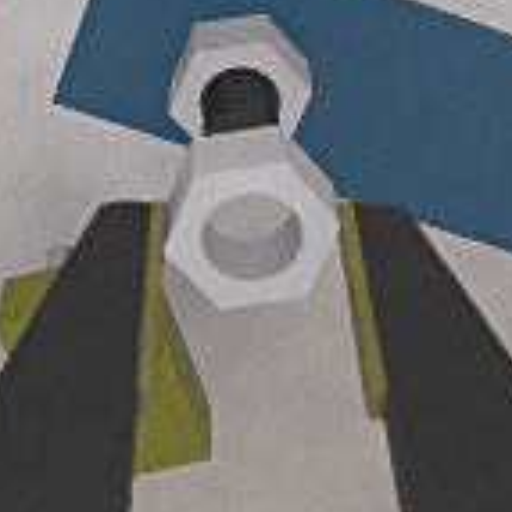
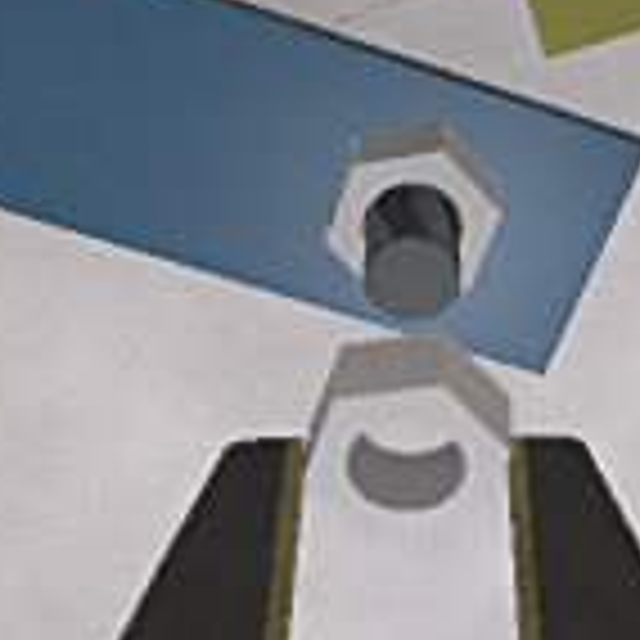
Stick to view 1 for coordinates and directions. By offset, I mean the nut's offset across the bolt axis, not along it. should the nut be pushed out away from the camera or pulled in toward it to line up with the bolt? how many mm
pushed out away from the camera, 5 mm
